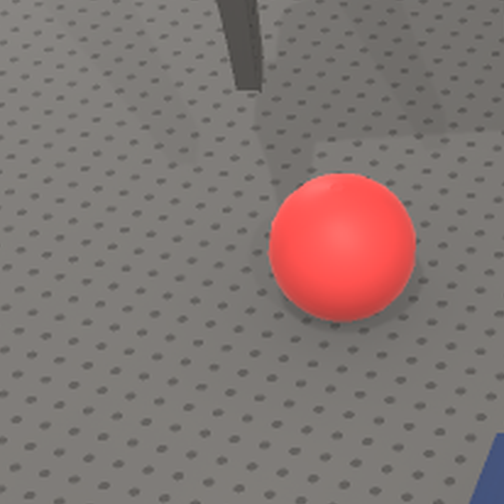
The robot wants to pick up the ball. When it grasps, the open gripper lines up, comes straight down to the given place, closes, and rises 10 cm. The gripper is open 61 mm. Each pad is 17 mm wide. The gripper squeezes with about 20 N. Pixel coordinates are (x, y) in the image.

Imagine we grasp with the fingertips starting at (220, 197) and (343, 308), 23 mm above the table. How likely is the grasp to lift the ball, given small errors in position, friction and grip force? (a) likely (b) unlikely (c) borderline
c
